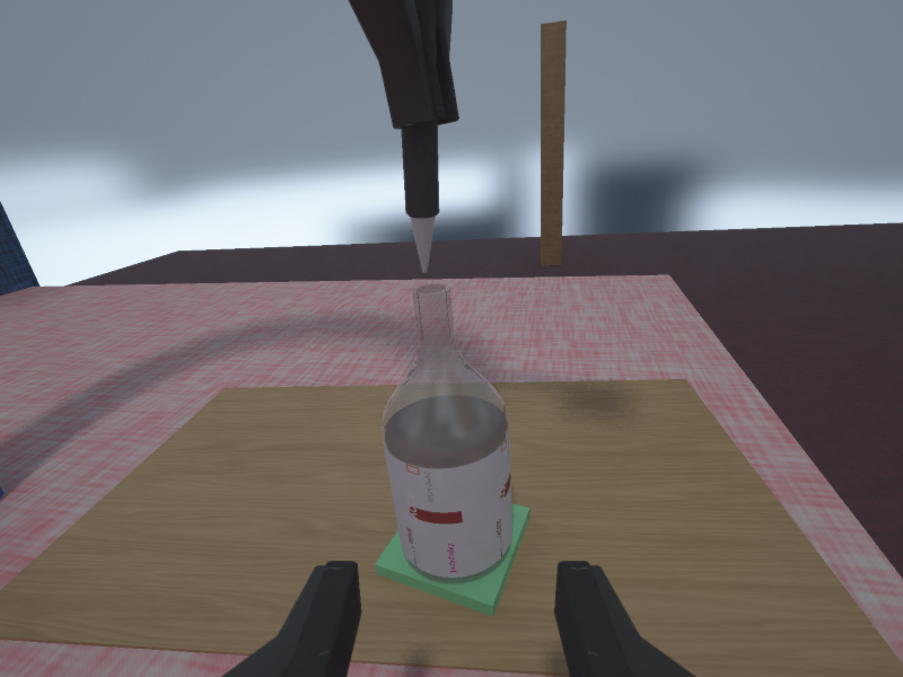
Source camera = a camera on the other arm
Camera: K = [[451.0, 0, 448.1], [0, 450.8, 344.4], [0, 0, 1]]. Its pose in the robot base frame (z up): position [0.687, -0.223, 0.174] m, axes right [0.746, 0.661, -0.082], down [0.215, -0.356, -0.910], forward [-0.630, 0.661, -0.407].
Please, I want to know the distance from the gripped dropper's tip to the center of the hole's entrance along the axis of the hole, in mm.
7 mm

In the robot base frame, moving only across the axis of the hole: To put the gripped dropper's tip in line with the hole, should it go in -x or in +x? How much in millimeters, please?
0 mm

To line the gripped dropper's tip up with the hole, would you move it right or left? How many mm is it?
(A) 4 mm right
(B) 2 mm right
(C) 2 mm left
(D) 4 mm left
B

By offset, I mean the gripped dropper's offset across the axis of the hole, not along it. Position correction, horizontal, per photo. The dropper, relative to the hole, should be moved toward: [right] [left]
Right

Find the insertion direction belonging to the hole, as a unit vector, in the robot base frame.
[0.00, 0.00, -1.00]

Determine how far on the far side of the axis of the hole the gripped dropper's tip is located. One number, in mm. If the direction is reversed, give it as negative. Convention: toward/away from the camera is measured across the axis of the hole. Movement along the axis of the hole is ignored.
-1

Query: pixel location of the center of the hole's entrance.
x=431, y=288

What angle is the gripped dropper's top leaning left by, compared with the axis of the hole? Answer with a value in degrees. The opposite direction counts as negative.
-4

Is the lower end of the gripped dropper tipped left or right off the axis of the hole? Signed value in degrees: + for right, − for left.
-4

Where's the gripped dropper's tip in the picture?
x=424, y=272

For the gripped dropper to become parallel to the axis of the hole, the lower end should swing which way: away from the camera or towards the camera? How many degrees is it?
towards, 4°

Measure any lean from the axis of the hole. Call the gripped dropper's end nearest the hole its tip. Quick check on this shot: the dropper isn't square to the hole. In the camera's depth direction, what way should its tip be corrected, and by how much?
Toward the camera, 4°

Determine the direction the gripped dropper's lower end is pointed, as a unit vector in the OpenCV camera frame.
[0.01, 0.89, 0.46]

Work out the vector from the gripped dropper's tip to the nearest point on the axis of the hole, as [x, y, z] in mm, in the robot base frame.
[0.3, 2.0, 0.0]

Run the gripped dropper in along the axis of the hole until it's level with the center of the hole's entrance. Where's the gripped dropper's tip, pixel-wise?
x=426, y=290

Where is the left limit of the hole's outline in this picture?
x=416, y=290

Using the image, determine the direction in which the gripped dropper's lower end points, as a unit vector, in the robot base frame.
[-0.09, 0.00, -1.00]

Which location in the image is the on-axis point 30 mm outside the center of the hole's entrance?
x=422, y=202
